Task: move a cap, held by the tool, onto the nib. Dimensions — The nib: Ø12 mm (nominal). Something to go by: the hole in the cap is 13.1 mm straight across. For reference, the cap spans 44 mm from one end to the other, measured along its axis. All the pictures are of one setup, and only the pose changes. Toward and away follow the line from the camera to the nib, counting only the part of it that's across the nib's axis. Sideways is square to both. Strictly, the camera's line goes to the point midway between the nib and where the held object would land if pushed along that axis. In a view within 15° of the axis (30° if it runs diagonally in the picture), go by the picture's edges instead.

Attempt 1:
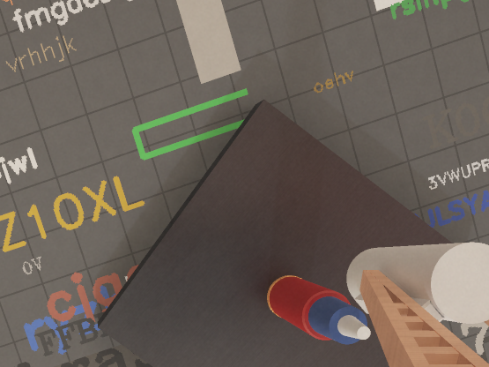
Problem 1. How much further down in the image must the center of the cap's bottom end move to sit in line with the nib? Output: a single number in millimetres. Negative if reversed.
14.3
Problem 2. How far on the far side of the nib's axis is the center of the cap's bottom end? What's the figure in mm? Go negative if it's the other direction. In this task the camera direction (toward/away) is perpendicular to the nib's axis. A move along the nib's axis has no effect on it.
-6.0
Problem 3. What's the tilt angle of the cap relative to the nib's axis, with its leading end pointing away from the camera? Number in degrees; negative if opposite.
3
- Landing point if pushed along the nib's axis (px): [365, 275]

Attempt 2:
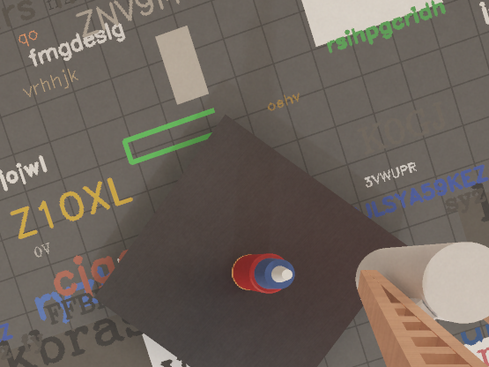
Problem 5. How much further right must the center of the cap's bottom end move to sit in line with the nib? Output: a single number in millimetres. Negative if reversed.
-9.0
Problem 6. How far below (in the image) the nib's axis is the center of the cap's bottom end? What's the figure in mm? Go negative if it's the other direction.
-0.1
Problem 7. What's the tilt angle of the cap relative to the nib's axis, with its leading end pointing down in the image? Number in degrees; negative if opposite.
0
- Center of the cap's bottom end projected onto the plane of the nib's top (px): [313, 274]

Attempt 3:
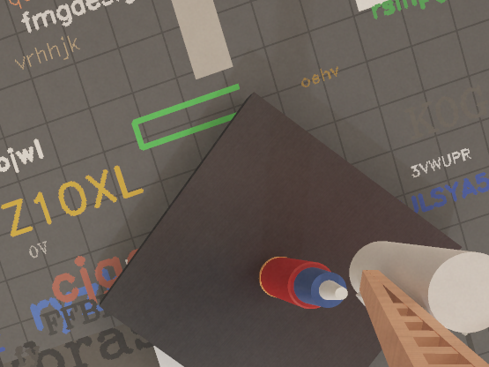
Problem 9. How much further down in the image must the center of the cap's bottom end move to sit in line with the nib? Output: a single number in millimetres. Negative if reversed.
7.8
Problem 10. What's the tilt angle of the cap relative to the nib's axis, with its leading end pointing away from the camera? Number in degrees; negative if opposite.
1
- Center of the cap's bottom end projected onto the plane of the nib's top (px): [346, 266]

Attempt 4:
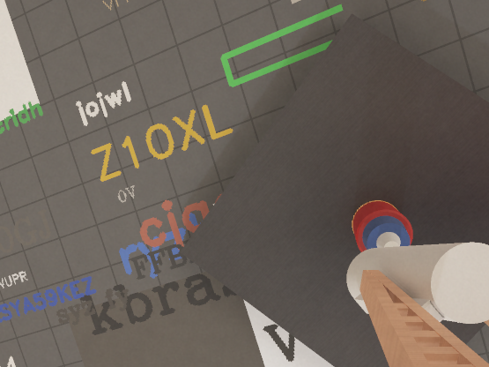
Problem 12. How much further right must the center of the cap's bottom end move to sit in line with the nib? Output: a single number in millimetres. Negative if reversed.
3.4
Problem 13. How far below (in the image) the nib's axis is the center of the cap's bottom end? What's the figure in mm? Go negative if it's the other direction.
6.9
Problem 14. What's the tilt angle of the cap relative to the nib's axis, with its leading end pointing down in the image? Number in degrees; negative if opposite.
9
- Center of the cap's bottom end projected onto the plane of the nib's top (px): [375, 273]

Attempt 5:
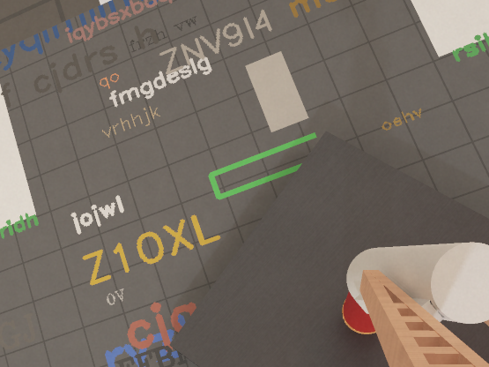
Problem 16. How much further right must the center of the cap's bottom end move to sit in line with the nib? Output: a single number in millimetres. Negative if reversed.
1.8
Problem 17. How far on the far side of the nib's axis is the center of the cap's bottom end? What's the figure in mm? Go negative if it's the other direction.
-6.9
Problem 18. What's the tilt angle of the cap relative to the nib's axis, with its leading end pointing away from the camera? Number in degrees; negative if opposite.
6
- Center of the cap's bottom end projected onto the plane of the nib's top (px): [374, 282]

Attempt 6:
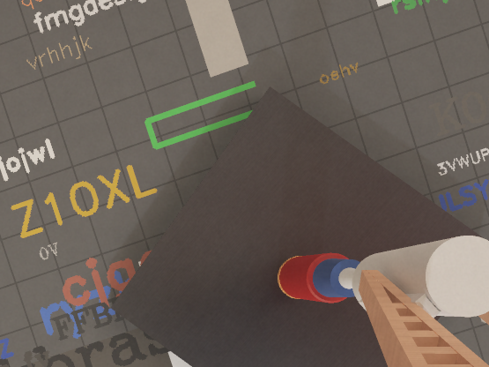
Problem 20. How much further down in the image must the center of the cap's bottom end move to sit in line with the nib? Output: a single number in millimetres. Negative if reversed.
-1.0
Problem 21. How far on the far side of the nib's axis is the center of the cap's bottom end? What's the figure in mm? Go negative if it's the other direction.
1.1
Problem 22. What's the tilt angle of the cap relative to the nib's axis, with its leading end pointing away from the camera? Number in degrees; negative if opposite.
1
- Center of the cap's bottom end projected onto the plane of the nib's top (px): [366, 282]

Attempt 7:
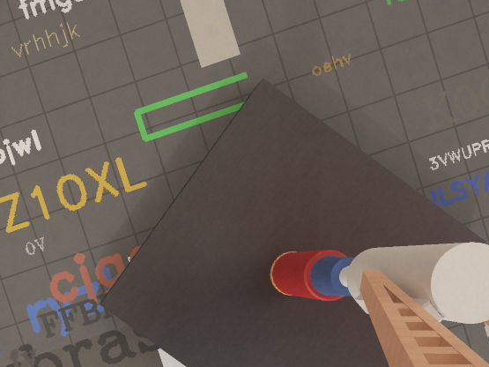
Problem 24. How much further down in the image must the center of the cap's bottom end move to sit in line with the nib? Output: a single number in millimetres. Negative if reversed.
0.0
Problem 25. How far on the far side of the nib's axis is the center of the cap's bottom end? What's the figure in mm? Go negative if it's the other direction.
0.0
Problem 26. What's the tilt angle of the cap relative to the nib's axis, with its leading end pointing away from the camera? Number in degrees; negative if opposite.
0
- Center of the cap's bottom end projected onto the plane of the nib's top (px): [365, 277]

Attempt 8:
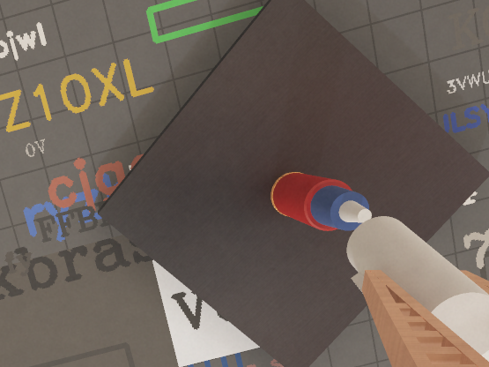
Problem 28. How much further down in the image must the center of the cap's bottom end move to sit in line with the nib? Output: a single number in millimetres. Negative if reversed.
-5.8
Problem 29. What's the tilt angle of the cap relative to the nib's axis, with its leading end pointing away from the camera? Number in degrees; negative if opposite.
-4
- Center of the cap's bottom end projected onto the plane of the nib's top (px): [360, 238]
